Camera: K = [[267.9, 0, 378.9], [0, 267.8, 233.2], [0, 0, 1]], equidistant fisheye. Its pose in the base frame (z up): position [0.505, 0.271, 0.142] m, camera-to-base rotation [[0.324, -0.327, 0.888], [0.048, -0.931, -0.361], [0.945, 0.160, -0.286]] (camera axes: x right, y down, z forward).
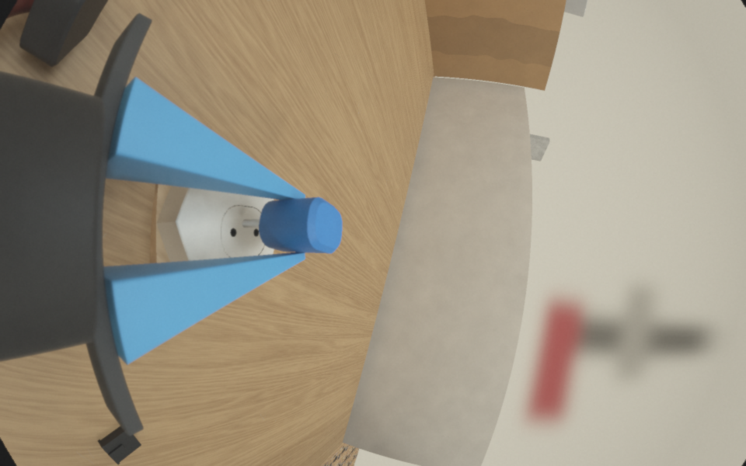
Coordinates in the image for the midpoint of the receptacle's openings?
(245, 232)
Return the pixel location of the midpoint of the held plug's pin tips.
(255, 227)
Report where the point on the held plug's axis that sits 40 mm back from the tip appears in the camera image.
(314, 226)
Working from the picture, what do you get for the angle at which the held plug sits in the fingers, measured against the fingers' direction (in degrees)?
90°
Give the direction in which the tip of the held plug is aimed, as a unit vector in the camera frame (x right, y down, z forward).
[-0.96, 0.00, 0.29]
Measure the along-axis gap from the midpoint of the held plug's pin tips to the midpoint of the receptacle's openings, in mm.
5 mm
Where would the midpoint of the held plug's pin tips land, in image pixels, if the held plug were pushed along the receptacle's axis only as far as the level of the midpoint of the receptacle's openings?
(249, 227)
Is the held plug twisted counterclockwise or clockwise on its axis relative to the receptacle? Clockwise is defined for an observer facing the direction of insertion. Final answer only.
clockwise
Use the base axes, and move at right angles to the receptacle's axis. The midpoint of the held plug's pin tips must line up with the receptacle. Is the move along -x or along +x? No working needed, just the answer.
-x
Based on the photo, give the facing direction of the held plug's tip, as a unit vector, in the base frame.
[-0.05, -0.15, -0.99]
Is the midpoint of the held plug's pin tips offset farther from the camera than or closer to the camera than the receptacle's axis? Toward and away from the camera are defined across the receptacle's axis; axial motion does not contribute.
farther
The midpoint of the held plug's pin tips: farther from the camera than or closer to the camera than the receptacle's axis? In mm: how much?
farther, 3 mm
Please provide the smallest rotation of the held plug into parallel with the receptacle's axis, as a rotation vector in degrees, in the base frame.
[0, 0, 0]
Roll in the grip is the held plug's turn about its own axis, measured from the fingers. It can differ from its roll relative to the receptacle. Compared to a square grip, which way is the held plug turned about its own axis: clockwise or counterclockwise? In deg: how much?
clockwise, 12°
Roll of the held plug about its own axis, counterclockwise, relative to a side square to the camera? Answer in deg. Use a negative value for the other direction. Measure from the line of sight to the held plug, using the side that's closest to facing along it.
-14
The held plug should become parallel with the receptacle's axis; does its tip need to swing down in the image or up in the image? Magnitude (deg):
0°
